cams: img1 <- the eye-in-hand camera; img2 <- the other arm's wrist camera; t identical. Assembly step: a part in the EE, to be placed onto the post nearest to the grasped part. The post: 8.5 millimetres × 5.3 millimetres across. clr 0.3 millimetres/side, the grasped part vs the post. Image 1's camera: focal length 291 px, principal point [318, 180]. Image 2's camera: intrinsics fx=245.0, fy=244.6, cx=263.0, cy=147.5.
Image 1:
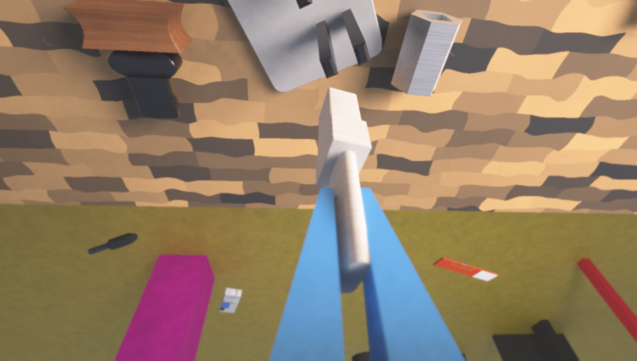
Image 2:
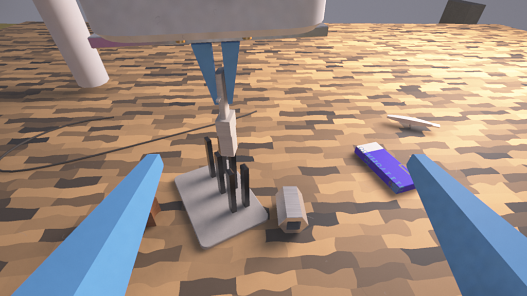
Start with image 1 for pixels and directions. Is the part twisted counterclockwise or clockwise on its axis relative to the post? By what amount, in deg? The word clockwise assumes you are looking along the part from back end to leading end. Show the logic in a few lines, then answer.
Across its leading end, its midline runs from [322, 104] to [350, 110]
Matched to the post, that would run from [323, 112] to [350, 102]
So it's rolled about 37° clockwise
Answer: clockwise, 37°
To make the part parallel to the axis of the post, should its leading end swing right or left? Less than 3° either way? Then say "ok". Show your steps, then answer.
Leading end at [336, 107]
50 mm back along its center line: [346, 212]
If it were straight, that would be at [353, 211]
The difference has a component of 7.1 px left
At about 4.2 px/mm, that's 7.1 / 4.2 = 1.7 mm
Its back end leans asin(1.7 / 50) = 2° that way, so its leading end points right
Answer: ok
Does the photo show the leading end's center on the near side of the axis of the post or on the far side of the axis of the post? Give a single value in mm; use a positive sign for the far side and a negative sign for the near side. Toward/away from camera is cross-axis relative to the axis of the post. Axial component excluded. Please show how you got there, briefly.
Image 1: leading end at [336, 107], post at [329, 68]
Image 2: leading end at [229, 151], post at [229, 170]
Let g be the gap along the axis, d the offset away from image 1's camera, and s the offset to the right in image 1
s ≈ 0.6 mm
In image 1 it looks 13.5 mm out along the axis: 0.38 g + 0.93 d - 0.01 s = 13.5
In image 2 it looks 15.9 mm out along the axis: 0.73 g - 0.67 d + 0.11 s = 15.9
Solving: g = 25.5 mm, d = 4.1 mm
Answer: 4.1
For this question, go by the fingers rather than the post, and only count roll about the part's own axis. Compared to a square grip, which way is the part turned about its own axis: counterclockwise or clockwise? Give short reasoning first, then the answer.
Across its leading end, its midline runs from [322, 104] to [350, 110]
Square in the fingers, that would run from [322, 107] to [351, 107]
So it's rolled about 15° clockwise
Answer: clockwise
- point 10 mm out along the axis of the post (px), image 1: [330, 78]
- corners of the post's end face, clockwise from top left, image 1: [323, 63], [329, 60], [334, 73], [328, 76]
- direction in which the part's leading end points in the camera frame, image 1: [0.00, -0.69, 0.73]
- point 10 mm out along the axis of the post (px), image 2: [229, 162]
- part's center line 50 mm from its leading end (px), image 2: [222, 94]
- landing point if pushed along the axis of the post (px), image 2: [231, 173]
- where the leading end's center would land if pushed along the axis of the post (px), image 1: [332, 77]
